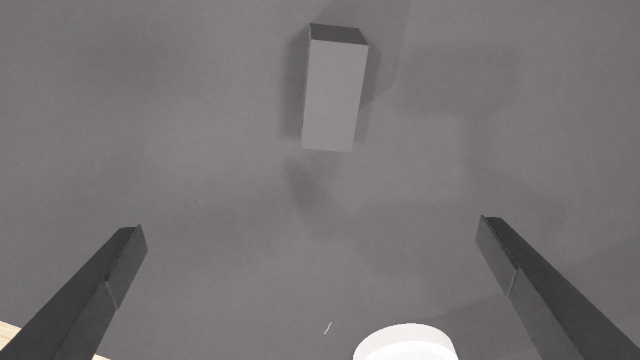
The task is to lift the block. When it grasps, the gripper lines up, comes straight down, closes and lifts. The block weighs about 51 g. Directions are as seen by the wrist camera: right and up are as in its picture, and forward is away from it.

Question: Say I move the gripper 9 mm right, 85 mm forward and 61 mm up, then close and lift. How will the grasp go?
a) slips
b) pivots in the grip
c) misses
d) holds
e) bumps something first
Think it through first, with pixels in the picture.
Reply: Open fingertips: [235, 93] and [430, 89]
Their height above the table: 26 mm
Way in: clear.
The fingers overlap it by 15 mm from their tips.
Width at the pads: 26 mm
Once gripped, the pads press on it about 5° from head-on.
Weight: about 51 g
Center of mass: [330, 86], 1 mm horizontally from the middle of where it's gripped
The pads can hold that.
Answer: d

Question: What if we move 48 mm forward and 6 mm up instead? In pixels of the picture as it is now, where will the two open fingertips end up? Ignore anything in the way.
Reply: [195, 206] and [432, 200]

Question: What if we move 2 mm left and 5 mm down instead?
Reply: [137, 255] and [470, 246]

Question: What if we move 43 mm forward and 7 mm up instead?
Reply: [191, 204] and [436, 198]
